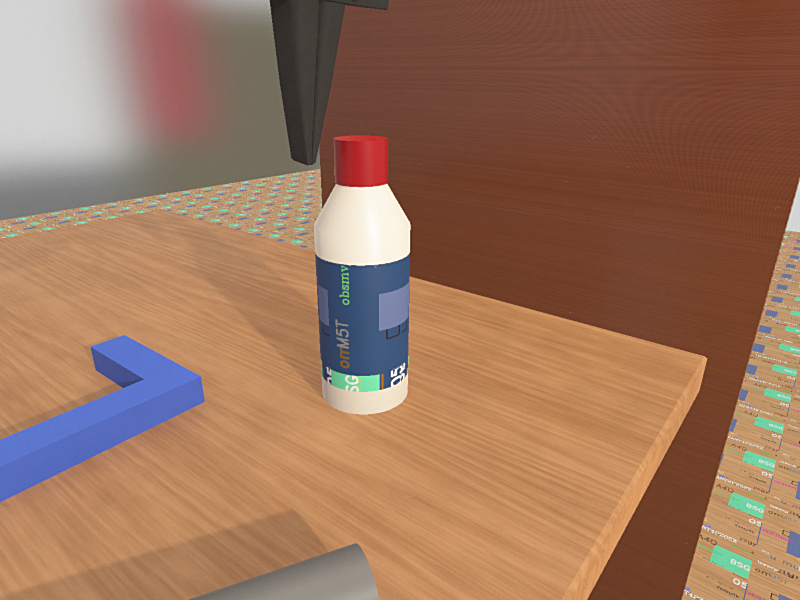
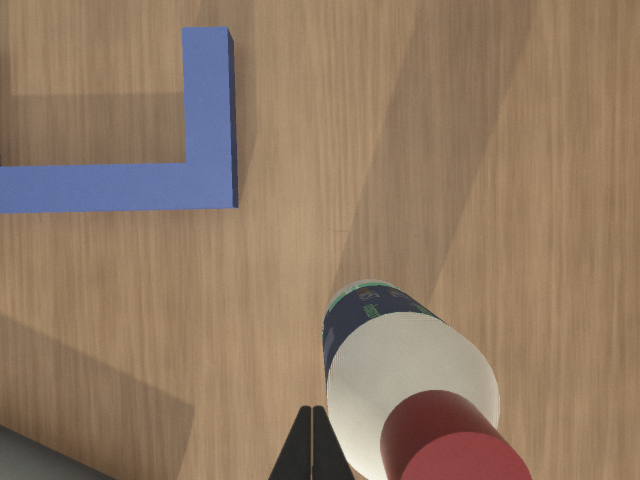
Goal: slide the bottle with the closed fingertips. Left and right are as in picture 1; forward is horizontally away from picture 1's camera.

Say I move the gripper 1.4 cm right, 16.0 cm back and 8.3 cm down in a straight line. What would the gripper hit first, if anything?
Nothing
